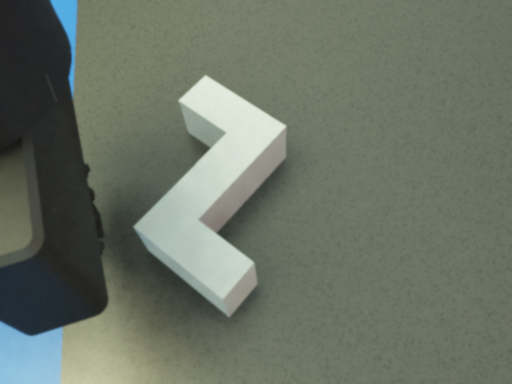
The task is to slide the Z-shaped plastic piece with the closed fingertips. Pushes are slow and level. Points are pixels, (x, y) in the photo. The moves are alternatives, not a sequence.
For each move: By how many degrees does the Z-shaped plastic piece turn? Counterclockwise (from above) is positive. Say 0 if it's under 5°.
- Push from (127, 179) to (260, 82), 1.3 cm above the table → -39
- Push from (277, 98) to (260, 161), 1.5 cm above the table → -18
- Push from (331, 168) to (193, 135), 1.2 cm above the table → 49
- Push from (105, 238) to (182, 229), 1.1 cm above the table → 17
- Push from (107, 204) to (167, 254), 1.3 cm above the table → 20
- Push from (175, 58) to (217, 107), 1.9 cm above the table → -14
